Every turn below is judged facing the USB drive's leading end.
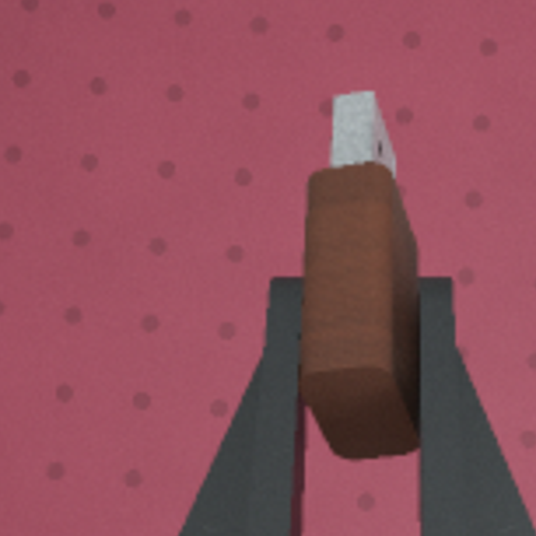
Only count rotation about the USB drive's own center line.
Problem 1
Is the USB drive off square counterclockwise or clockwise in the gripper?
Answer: clockwise

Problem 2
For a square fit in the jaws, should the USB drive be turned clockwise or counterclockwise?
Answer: counterclockwise
